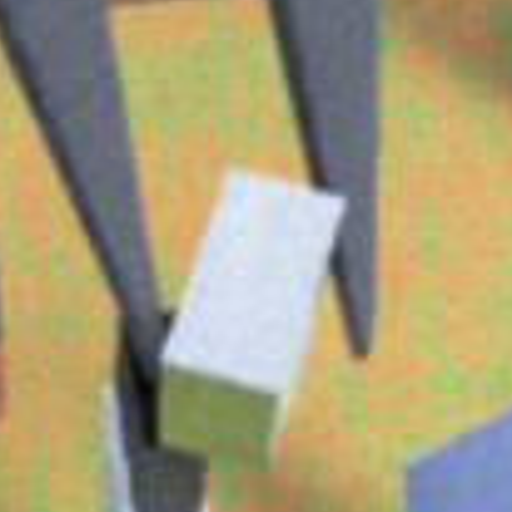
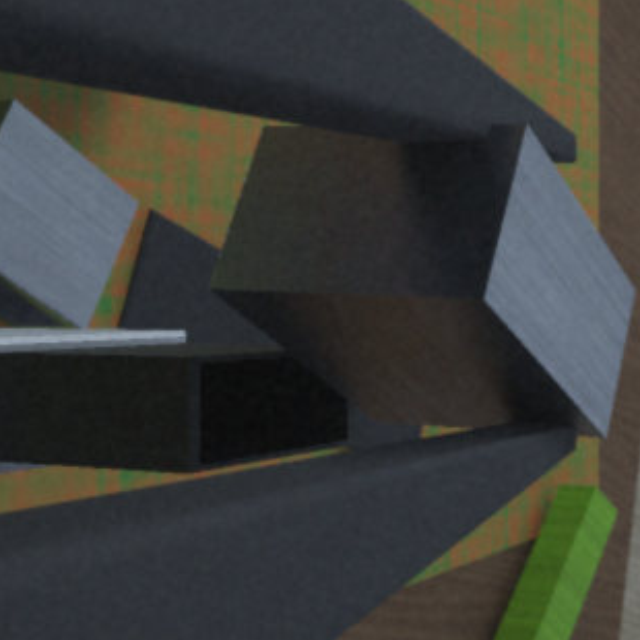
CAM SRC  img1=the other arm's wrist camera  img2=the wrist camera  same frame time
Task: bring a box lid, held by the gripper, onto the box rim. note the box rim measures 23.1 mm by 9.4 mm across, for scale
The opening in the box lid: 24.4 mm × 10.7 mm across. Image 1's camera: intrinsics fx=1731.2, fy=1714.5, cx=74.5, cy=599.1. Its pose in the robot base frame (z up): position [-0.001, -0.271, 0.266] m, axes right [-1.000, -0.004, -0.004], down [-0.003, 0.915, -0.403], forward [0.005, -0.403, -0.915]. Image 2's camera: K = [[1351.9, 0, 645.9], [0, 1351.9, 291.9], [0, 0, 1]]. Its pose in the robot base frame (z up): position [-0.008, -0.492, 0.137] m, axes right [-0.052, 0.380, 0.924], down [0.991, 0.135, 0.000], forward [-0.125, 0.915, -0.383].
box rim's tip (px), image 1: (162, 381)
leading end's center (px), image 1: (242, 368)
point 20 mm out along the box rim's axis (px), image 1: (169, 300)
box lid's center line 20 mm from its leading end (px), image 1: (252, 293)
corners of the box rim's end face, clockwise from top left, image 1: (116, 315), (183, 307), (210, 451), (141, 459)
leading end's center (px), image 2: (320, 285)
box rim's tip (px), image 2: (279, 404)
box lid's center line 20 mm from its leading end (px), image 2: (528, 292)
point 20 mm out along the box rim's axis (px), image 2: (478, 412)
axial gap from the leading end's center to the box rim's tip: 3.4 mm
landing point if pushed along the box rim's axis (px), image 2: (289, 285)
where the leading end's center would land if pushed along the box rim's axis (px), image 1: (240, 381)

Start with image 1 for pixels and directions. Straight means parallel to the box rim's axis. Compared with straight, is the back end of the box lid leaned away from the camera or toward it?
Toward the camera

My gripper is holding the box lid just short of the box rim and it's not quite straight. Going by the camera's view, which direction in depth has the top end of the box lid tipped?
Toward the camera

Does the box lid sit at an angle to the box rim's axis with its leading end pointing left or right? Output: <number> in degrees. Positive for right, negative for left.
0.9

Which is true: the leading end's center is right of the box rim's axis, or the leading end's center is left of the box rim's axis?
right

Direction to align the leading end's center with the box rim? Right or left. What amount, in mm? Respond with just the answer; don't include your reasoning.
left, 10.5 mm

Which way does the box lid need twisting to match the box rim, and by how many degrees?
Counterclockwise, 26.2°

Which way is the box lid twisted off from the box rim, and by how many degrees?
Clockwise, 26.2°

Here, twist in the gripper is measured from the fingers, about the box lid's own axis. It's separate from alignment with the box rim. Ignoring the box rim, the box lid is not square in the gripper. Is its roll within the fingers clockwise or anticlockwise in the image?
Clockwise

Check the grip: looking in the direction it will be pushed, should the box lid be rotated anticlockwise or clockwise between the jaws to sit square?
It should be rotated anticlockwise between the jaws.

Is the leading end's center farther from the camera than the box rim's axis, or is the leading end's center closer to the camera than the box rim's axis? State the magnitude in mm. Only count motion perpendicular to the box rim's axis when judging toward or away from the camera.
farther, 1.5 mm

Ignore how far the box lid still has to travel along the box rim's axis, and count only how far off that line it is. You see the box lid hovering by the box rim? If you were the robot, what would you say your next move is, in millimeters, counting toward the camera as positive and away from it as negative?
+1.5 mm
